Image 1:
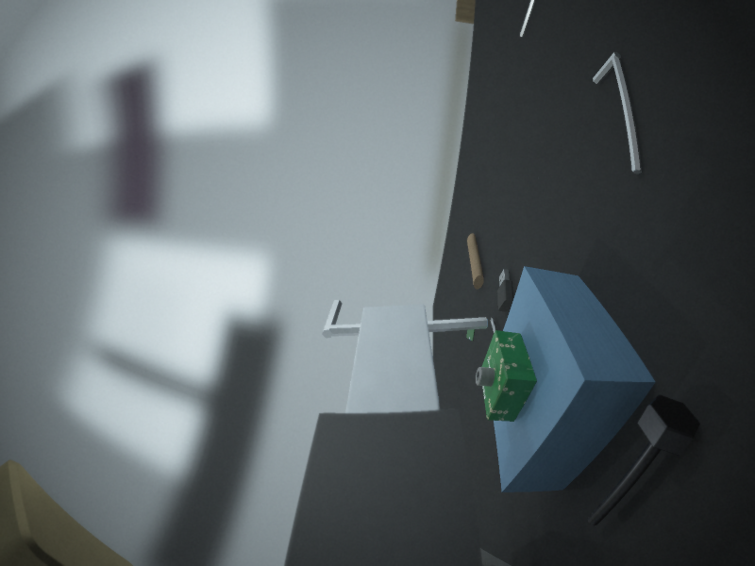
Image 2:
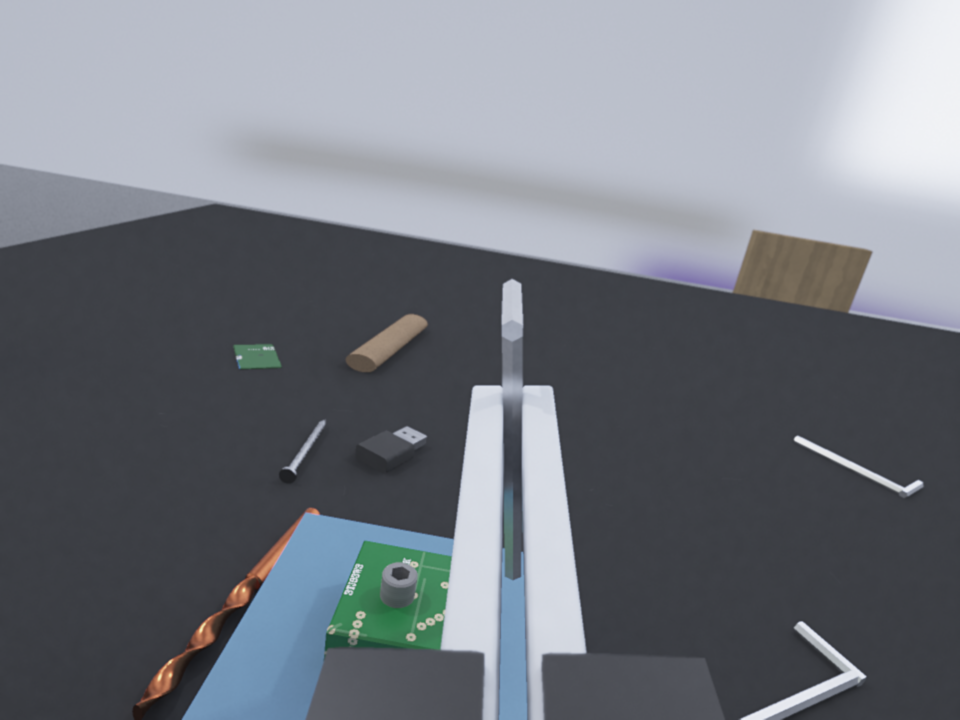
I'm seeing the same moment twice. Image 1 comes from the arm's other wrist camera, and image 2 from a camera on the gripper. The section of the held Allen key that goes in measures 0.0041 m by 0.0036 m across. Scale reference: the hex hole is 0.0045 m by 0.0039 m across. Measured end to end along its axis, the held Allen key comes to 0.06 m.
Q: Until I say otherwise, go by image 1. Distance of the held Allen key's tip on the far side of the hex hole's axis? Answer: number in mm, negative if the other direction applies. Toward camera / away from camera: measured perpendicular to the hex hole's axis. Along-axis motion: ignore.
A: -12.8
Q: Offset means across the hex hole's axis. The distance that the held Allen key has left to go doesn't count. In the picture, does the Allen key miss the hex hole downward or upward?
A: It misses upward in the picture.
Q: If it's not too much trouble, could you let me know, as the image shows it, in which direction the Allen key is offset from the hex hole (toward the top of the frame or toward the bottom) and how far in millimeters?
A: Toward the top of the frame, 20.6 mm
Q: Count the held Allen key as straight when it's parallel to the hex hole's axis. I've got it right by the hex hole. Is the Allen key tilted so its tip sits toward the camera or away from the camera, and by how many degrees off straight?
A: Tip toward the camera, 2°
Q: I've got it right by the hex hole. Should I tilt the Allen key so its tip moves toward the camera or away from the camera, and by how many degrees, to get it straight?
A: Tip away from the camera, 2°
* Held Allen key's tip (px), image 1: (486, 322)
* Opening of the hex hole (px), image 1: (477, 375)
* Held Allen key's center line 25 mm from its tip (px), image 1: (419, 327)
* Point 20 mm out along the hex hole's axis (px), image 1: (429, 370)
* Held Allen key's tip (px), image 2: (513, 574)
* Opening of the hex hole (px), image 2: (400, 573)
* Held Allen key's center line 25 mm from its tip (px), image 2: (512, 480)
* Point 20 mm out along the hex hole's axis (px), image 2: (410, 495)
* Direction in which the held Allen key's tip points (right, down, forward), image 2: [0.03, 0.90, 0.43]
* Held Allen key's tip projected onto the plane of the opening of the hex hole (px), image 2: (510, 584)
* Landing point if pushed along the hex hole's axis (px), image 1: (494, 323)
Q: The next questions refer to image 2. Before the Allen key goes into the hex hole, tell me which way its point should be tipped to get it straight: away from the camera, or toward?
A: Toward
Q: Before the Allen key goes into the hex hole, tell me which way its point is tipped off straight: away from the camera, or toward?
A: Away
